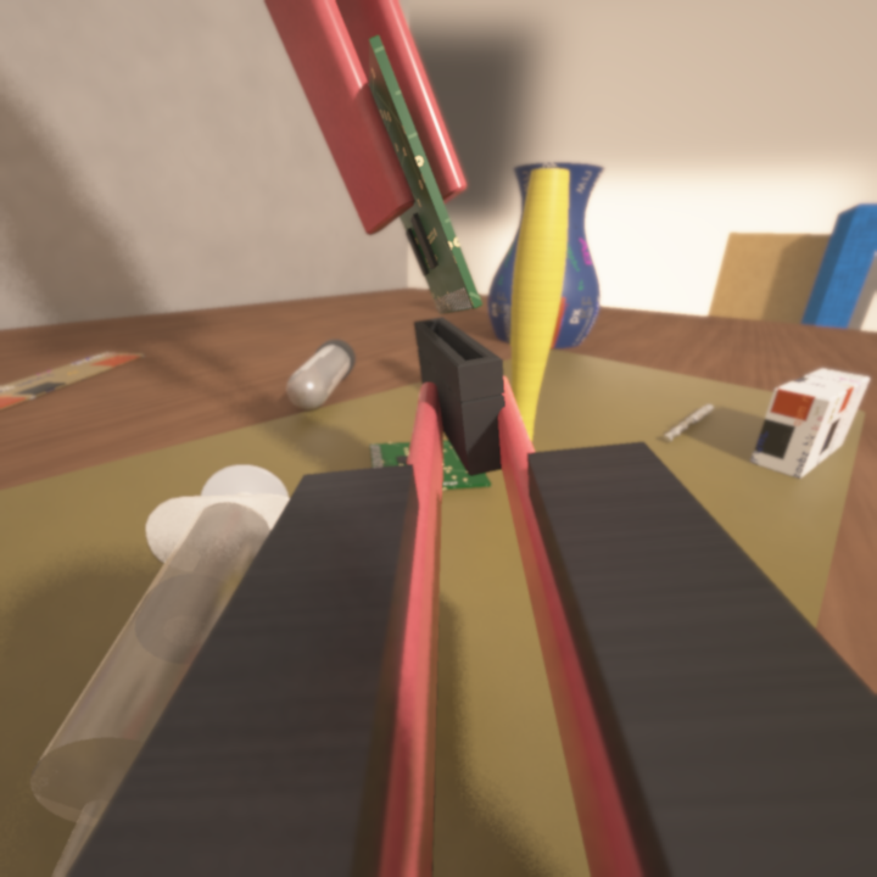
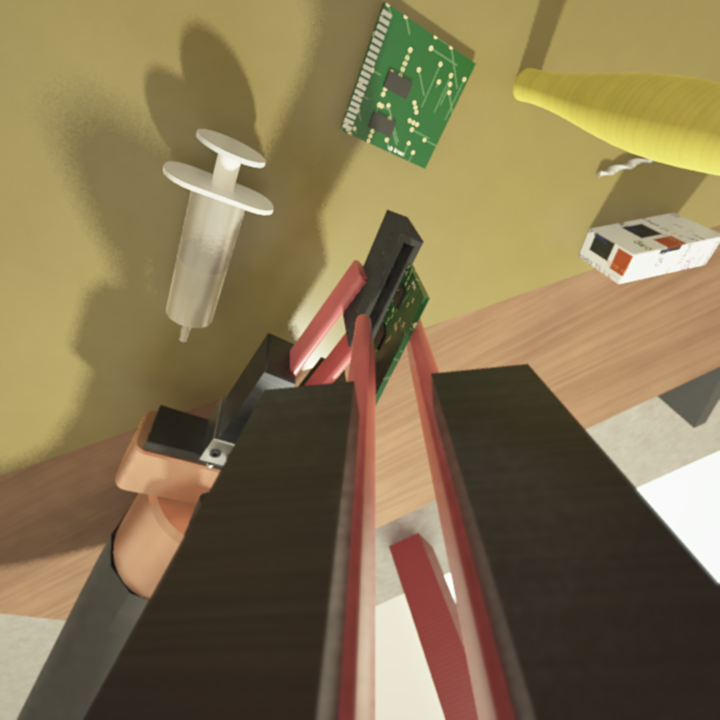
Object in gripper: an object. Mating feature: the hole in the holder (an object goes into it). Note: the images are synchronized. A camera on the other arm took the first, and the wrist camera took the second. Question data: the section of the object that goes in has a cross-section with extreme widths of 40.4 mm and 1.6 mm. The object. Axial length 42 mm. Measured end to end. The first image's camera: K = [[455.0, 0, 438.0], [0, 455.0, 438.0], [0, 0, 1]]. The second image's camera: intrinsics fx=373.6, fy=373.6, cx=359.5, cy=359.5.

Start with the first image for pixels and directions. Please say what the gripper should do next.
Tilt the object's tail end 16.8° right and 7.7° to the near side, pivoting on its leading end. Move the object 2.4 mm left and 3.0 mm to the far side. Then guide it straight in.
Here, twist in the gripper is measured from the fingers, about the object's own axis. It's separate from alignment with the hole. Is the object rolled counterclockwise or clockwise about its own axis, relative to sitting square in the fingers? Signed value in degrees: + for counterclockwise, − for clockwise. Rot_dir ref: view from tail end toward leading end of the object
-29.7
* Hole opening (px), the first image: (449, 335)
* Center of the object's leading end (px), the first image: (457, 311)
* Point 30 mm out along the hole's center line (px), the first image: (433, 187)
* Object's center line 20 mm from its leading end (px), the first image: (419, 218)
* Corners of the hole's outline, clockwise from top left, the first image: (423, 321), (436, 319), (485, 356), (466, 360)
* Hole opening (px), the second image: (382, 299)
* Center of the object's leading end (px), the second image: (386, 317)
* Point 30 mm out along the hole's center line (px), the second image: (401, 352)
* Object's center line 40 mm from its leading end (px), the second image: (390, 367)
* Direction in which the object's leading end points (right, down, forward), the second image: [0.04, -0.42, 0.91]
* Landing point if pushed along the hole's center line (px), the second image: (383, 308)
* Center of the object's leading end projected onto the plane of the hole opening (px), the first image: (459, 337)
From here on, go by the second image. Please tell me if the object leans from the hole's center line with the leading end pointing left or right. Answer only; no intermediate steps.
Right
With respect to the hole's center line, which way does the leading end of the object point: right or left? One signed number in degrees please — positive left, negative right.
-4.1
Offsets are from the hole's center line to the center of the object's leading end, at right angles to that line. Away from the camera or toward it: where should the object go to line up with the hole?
Toward it
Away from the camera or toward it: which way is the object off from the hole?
away
